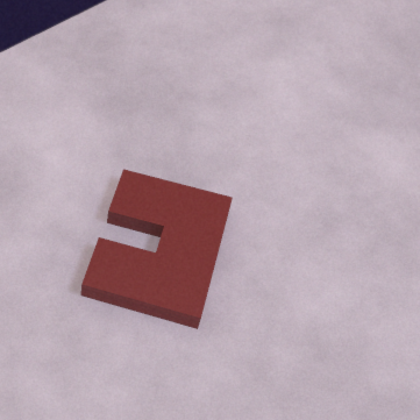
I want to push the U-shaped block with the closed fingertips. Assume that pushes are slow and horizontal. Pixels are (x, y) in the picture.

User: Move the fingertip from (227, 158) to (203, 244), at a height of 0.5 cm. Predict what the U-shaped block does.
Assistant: It slides, and turns clockwise by about 25° (seen from above).
